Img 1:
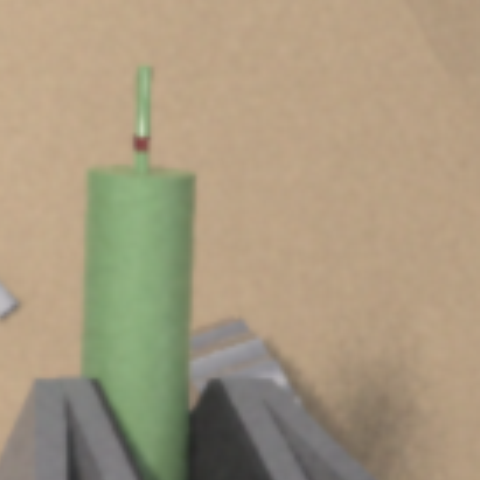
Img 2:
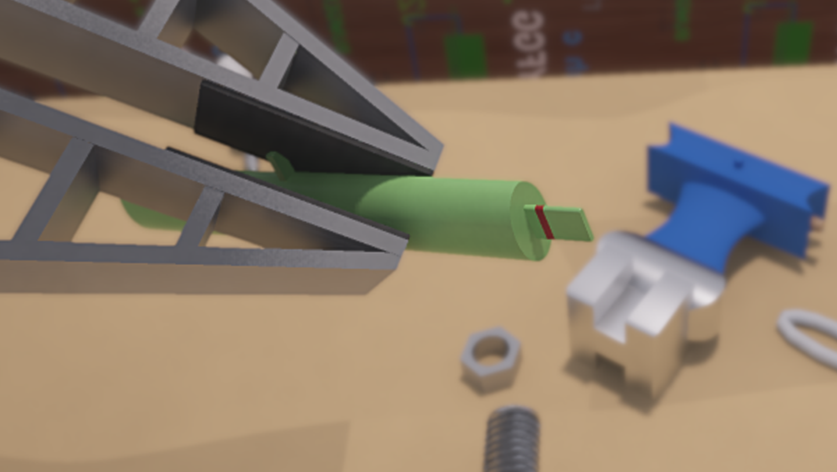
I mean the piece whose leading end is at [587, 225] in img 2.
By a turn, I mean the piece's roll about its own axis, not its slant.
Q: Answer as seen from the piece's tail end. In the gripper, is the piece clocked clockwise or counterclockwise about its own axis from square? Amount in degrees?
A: Counterclockwise, 24 degrees
